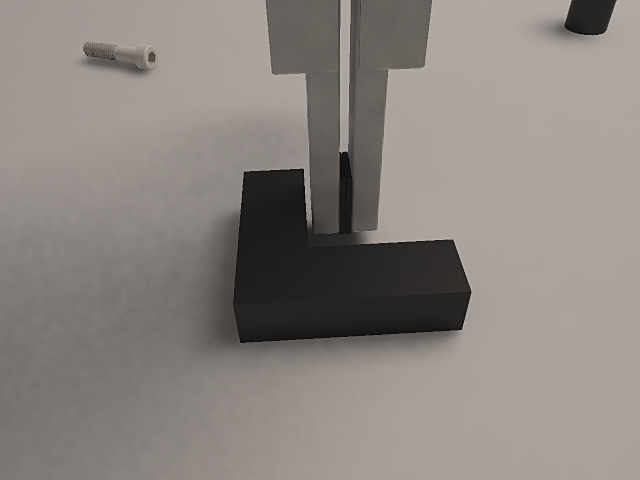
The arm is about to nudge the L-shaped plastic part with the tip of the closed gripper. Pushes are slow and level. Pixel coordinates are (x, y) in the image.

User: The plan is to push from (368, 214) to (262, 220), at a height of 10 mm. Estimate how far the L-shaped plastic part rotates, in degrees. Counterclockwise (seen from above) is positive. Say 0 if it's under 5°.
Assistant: 32
